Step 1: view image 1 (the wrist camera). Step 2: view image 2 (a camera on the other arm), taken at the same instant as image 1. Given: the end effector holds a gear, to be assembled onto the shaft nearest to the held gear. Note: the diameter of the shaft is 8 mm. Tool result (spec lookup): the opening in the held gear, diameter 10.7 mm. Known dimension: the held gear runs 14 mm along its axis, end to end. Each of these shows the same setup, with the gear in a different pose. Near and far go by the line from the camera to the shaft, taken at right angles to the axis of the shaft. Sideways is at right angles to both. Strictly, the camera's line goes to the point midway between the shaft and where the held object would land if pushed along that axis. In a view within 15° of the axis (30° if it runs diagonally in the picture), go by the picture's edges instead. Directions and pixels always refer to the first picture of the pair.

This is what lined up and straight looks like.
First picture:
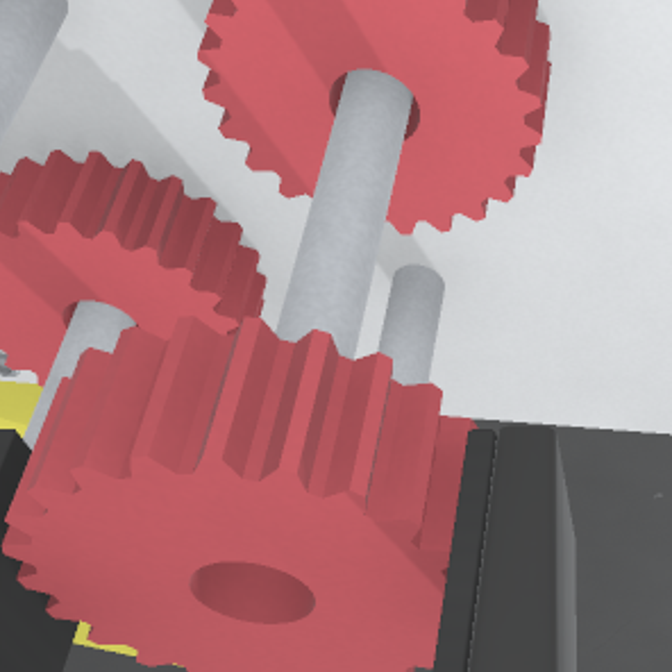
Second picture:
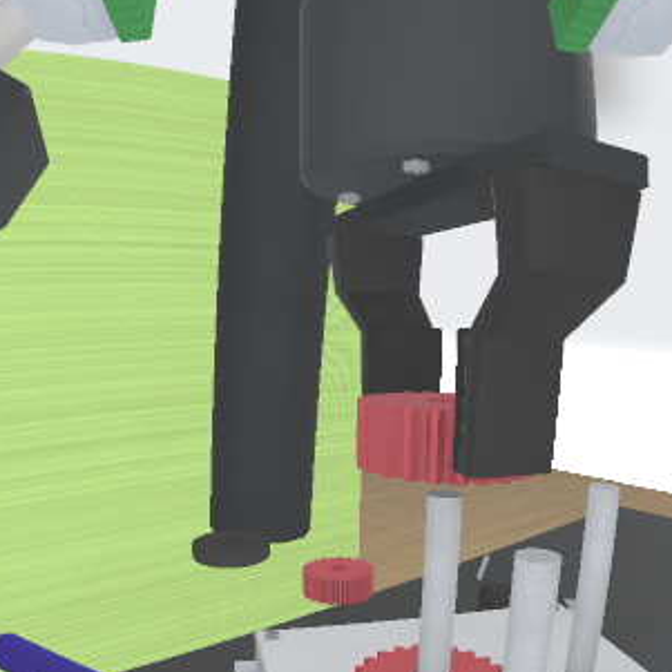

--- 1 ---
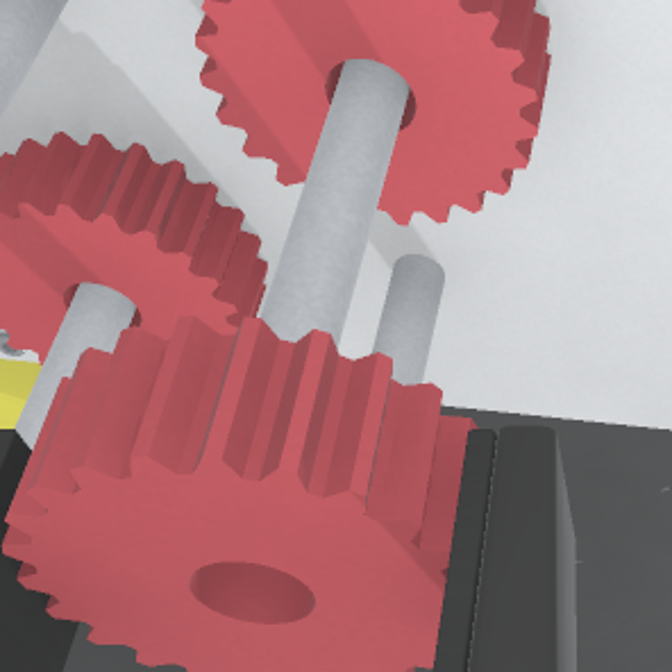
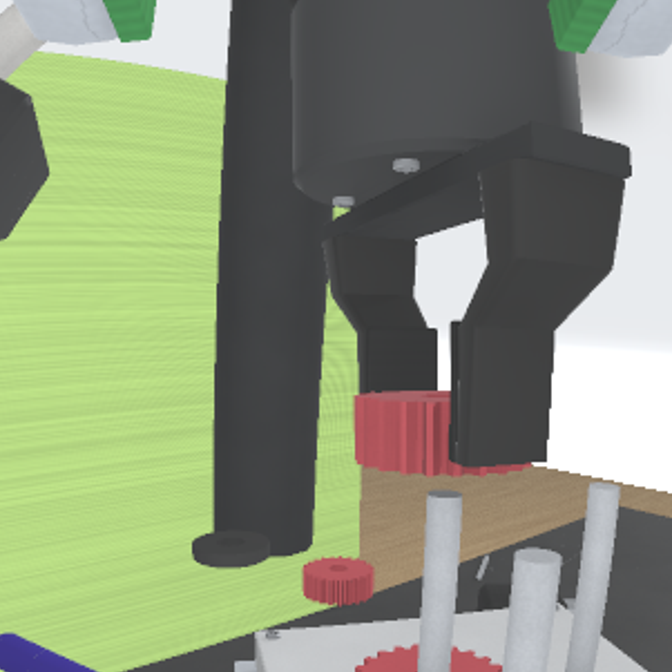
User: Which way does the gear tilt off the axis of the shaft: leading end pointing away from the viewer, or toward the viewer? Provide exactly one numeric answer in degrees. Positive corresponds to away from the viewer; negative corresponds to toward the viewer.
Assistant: 1
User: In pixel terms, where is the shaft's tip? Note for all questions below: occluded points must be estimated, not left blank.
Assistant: [278, 401]

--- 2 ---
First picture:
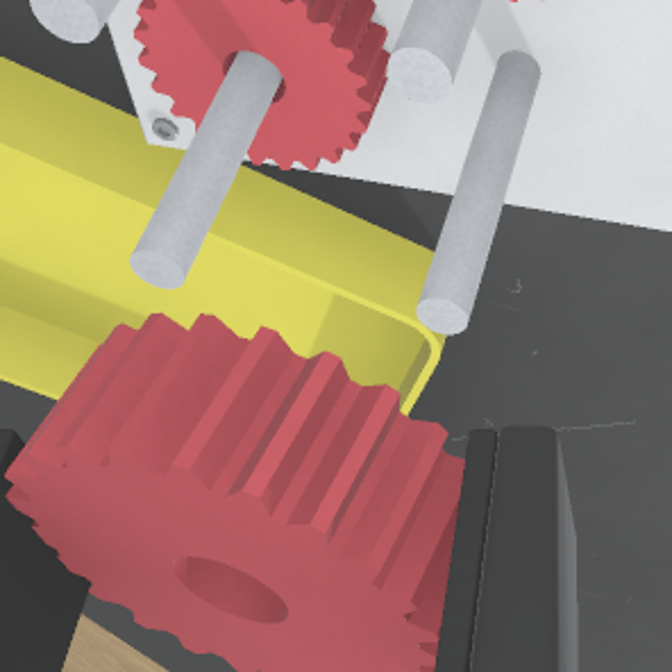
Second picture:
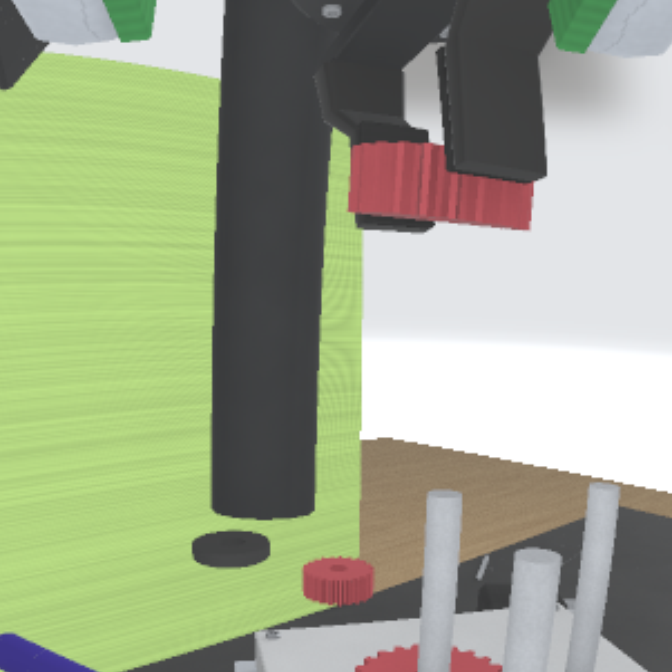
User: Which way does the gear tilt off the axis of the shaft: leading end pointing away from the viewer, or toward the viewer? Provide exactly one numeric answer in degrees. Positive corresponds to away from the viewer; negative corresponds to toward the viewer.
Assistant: -5
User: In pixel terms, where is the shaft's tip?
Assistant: [419, 75]

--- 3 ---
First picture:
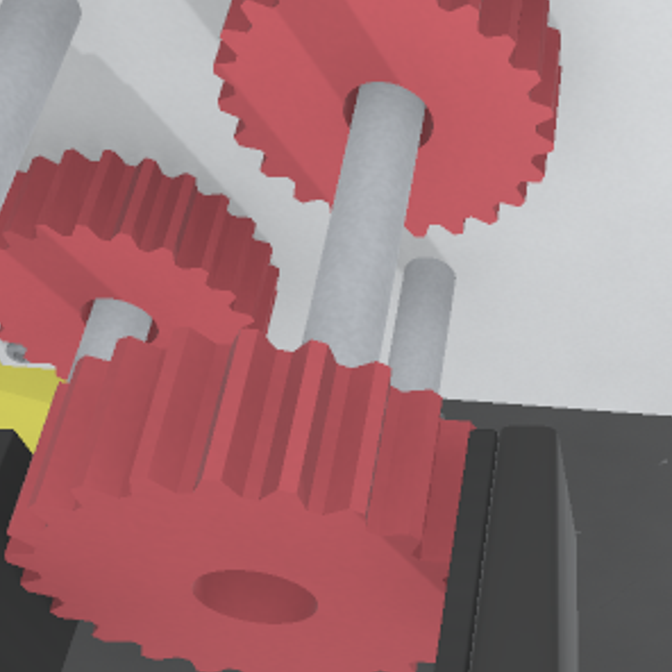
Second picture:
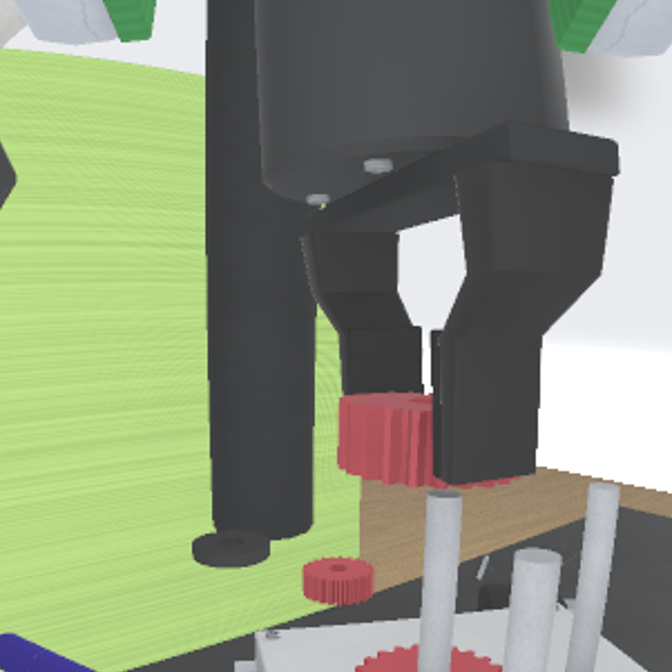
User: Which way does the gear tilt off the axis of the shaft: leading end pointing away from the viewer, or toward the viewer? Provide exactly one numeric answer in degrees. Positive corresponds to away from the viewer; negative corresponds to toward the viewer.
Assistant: -1
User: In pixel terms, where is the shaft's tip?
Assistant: [323, 436]

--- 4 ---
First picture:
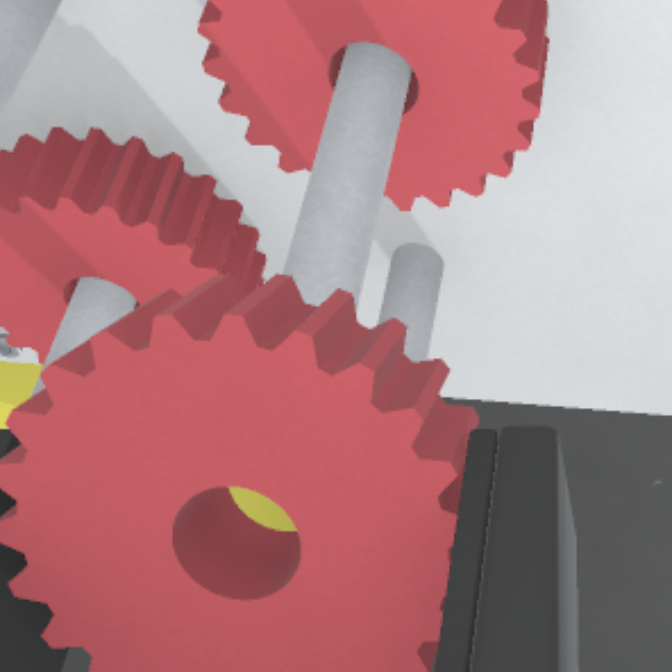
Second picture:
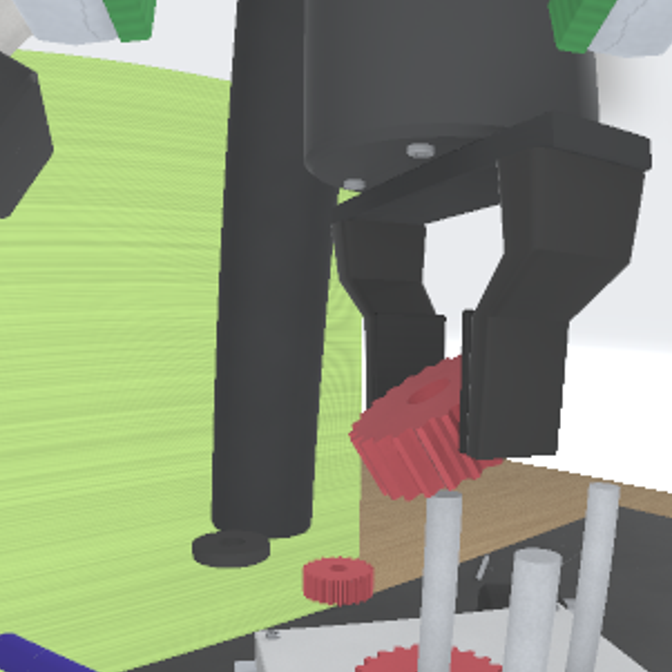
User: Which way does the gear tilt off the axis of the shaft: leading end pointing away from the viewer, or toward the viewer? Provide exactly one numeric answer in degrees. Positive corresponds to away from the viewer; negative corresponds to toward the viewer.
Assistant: 30
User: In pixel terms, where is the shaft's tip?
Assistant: [298, 376]
